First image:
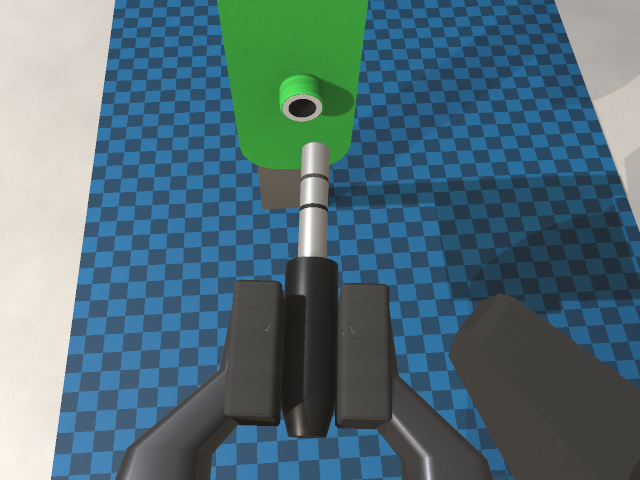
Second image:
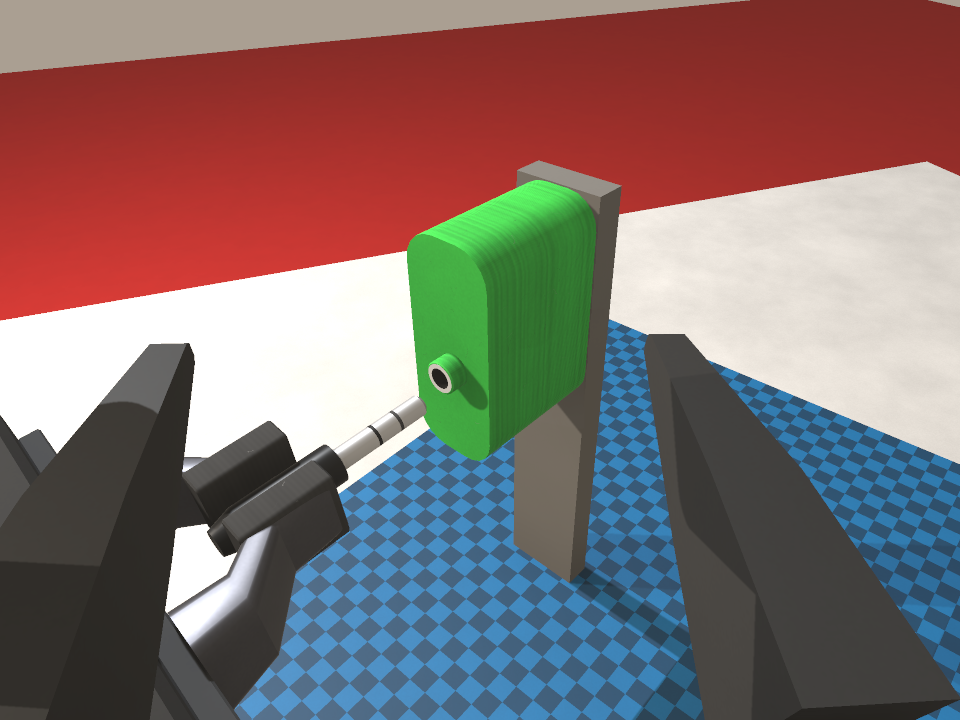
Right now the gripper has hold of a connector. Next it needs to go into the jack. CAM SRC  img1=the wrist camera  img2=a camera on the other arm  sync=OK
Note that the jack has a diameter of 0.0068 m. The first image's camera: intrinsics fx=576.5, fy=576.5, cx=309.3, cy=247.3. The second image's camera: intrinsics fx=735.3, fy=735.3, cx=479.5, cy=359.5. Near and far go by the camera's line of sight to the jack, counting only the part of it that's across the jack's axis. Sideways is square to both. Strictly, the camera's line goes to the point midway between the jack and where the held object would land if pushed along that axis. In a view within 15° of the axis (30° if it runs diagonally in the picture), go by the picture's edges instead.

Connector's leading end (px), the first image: [315, 146]
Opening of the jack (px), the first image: [302, 108]
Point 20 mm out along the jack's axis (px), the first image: [305, 177]
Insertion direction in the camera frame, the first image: [-0.04, -0.89, 0.46]
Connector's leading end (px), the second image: [421, 403]
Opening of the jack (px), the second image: [439, 378]
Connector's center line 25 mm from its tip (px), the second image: [350, 452]
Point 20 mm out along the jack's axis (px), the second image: [388, 411]
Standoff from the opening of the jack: 10 mm
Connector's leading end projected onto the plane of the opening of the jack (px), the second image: [446, 386]
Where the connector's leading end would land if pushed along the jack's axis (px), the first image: [313, 112]

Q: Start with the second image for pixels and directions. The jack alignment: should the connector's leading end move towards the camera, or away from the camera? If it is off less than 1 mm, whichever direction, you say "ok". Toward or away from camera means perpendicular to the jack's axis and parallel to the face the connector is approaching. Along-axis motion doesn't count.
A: ok

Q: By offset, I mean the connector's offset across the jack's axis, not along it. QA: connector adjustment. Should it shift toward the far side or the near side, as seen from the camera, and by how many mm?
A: Far side, 1 mm

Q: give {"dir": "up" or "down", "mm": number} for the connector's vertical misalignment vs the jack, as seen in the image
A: {"dir": "down", "mm": 3}

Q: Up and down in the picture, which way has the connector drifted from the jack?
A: Down

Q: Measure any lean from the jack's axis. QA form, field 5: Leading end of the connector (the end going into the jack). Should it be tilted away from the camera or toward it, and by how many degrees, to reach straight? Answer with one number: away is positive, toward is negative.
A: 7°

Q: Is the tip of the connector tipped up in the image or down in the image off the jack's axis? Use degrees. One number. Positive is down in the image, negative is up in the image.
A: -1
